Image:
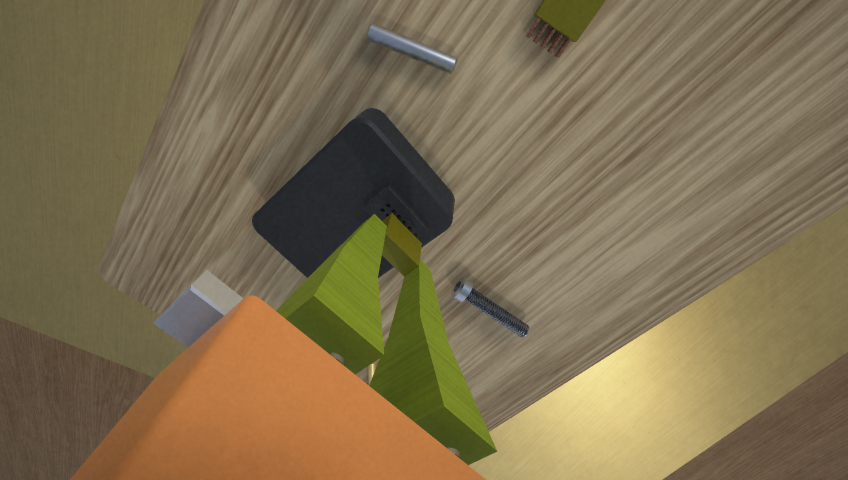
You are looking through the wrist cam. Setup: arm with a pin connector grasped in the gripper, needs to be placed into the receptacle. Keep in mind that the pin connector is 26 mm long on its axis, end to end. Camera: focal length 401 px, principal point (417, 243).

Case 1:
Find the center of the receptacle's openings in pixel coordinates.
(395, 219)
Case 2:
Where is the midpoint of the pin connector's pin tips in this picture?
(402, 226)
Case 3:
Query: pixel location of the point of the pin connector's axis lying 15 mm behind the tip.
(398, 242)
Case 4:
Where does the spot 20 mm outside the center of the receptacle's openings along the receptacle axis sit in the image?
(387, 240)
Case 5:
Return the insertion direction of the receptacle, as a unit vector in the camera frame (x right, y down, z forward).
[0.13, -0.48, 0.87]
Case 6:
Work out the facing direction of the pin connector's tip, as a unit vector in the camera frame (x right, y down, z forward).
[0.07, -0.47, 0.88]
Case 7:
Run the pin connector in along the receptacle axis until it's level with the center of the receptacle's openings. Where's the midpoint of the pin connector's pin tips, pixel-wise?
(403, 222)
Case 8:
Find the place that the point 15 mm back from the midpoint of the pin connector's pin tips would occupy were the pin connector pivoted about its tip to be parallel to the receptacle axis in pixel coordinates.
(396, 242)
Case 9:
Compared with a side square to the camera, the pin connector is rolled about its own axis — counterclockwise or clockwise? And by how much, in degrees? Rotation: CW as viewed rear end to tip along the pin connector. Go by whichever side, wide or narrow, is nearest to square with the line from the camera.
35° clockwise
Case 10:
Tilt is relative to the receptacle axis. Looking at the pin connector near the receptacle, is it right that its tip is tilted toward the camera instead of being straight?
No
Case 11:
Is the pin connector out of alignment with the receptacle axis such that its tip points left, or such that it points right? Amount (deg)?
3° left
